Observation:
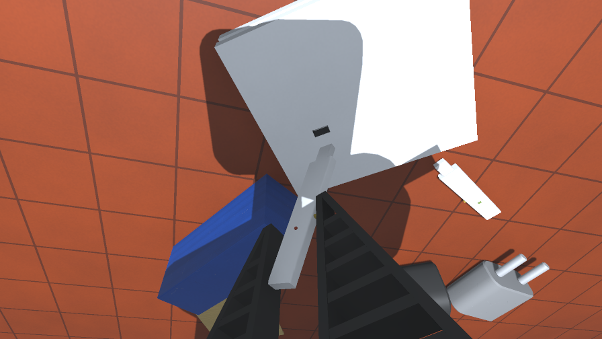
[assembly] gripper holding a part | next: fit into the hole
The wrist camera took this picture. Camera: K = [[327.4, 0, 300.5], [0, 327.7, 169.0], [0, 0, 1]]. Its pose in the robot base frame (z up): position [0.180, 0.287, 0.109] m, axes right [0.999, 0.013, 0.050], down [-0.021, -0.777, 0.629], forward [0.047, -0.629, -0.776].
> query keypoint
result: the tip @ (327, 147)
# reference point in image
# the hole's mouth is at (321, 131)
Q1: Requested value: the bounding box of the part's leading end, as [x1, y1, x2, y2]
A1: [320, 143, 335, 152]
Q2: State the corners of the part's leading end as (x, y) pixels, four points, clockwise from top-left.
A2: (320, 147), (331, 143), (335, 147), (323, 152)
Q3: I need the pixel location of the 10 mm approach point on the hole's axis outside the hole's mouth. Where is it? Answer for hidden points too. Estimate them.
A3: (324, 147)
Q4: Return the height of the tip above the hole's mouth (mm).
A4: 8.6 mm
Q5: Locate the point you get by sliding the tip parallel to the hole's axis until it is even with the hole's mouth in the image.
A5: (324, 133)
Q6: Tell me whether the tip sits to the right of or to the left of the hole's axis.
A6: right
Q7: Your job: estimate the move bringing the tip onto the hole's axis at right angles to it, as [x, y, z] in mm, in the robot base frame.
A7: [-1.4, 1.0, 0.0]
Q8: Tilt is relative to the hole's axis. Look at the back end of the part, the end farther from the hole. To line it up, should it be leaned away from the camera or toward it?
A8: Toward it
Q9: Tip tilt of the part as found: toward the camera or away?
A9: As found, the tip is tilted 4° toward the camera.
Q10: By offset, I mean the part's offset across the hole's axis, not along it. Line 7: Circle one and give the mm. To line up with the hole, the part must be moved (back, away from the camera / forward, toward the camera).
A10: Forward, toward the camera, 1.3 mm
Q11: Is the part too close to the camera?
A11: No.
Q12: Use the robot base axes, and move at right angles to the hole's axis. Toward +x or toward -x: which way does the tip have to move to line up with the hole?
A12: -x
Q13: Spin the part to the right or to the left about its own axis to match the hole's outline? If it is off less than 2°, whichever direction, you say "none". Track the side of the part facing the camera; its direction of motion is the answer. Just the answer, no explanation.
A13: right
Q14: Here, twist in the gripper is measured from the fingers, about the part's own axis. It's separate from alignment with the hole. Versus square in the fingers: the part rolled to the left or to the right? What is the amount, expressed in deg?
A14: right, 1°
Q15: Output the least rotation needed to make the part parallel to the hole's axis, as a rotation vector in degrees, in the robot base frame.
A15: [-8, 19, 0]
